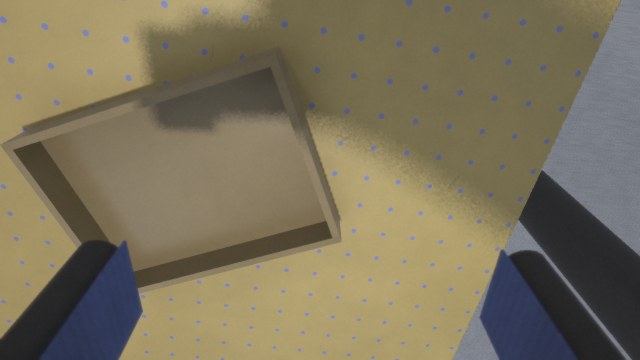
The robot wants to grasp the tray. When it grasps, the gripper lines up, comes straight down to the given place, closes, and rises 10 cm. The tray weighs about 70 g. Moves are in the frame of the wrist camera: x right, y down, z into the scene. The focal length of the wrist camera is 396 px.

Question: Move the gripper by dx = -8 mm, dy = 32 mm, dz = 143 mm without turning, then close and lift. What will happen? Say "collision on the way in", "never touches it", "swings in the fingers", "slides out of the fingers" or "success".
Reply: collision on the way in

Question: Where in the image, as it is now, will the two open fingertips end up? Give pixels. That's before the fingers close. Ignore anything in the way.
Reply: (232, 272) and (375, 275)

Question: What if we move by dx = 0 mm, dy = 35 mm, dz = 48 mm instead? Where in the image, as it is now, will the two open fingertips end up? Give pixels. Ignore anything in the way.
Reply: (196, 342) and (433, 346)

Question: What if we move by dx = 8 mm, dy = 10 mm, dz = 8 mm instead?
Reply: (180, 307) and (506, 313)
